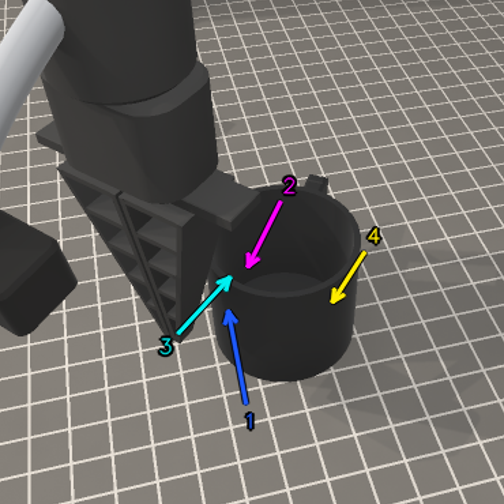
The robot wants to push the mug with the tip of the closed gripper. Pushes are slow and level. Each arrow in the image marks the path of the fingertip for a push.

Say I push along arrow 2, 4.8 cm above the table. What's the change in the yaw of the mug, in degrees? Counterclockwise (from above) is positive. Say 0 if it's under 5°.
27
